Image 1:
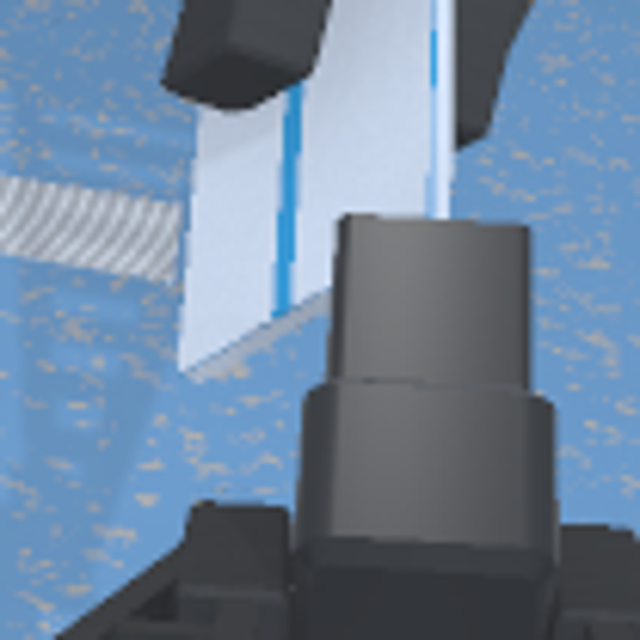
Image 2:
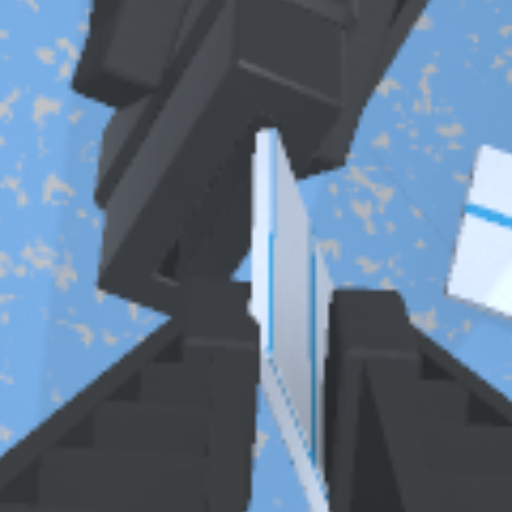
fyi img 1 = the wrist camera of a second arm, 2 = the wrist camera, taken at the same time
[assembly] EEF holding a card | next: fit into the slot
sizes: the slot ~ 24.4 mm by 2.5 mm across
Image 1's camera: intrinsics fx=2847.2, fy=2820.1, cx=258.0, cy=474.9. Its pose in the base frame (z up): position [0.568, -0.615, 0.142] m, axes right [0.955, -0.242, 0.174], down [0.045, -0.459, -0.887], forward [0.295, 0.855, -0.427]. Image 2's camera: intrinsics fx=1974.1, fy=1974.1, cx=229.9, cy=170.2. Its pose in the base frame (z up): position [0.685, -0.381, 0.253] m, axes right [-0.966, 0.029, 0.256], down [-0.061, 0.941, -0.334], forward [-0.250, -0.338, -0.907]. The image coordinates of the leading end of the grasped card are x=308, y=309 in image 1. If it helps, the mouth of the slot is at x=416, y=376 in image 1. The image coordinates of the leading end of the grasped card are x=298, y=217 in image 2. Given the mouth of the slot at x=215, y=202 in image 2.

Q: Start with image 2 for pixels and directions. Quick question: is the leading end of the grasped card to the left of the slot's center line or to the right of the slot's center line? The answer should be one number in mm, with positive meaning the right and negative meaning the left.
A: 8.6

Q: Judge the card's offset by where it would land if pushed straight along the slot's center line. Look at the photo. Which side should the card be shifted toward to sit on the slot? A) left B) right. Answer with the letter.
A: A

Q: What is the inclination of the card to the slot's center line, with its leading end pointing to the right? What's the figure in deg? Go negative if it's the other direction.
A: 0

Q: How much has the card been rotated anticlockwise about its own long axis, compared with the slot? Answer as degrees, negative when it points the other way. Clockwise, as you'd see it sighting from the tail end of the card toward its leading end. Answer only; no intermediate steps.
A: 43

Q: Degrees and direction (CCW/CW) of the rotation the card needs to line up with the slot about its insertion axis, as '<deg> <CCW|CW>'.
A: 43 CW
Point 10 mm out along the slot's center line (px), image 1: x=419, y=264
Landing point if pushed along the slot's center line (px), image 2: x=298, y=203
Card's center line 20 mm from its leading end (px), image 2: x=297, y=354
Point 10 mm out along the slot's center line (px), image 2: x=211, y=266
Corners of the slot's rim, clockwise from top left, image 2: x=257, y=115, x=279, y=124, x=176, y=283, x=155, y=275
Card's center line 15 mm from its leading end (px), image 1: x=317, y=146
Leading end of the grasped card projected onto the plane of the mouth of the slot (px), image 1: x=307, y=335

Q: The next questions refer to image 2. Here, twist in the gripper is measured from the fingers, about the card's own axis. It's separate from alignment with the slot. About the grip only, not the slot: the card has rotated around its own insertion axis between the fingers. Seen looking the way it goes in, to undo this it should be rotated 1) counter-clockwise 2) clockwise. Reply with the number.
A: 2

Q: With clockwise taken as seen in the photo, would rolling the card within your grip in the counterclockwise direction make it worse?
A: Yes
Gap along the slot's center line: 2.2 mm
